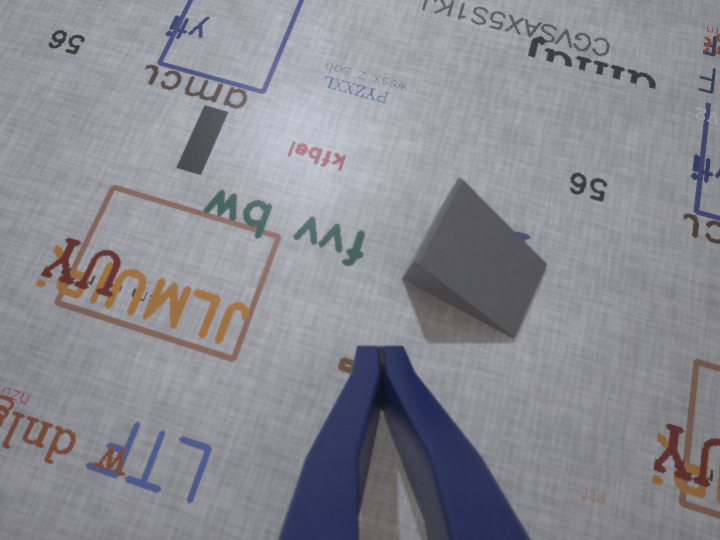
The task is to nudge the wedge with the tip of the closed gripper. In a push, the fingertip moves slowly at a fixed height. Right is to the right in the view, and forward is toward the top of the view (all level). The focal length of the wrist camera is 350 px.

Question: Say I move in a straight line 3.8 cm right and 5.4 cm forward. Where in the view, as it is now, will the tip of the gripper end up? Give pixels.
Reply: [460, 248]

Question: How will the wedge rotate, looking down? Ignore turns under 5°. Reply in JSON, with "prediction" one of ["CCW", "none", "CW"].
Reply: {"prediction": "CW"}
